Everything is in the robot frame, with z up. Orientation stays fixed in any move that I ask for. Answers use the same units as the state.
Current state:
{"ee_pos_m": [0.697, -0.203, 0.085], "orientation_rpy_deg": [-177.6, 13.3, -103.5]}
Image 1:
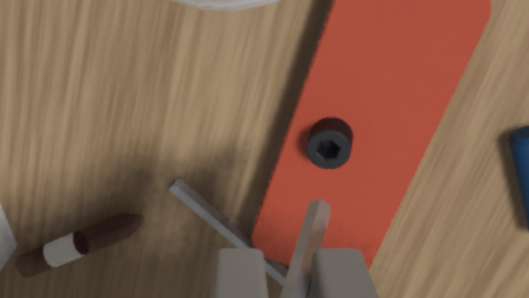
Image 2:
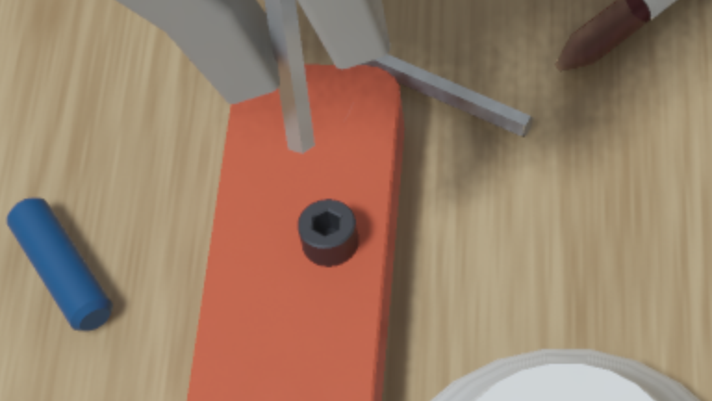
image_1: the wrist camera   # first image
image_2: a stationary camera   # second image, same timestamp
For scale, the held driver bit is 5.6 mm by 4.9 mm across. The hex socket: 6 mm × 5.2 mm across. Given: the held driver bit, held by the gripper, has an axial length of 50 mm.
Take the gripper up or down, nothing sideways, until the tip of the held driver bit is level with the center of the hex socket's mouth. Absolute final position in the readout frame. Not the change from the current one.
[0.697, -0.203, 0.049]
